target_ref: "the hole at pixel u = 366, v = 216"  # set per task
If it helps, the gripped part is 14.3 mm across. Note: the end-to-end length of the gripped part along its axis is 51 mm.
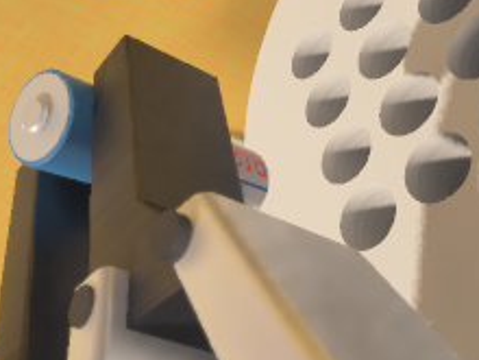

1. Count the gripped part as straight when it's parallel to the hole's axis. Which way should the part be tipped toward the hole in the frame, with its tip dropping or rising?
dropping
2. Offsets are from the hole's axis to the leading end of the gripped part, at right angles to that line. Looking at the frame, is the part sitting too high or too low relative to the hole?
Too low
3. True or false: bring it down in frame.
False
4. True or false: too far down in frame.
True
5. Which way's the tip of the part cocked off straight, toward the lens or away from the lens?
Away
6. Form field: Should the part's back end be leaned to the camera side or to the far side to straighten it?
The back end should be leaned 20° to the far side.
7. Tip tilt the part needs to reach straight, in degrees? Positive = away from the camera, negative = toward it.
-20°
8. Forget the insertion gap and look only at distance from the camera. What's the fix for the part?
Move it away from the camera.
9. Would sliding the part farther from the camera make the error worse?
No
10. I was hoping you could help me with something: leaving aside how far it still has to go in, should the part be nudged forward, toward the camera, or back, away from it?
back
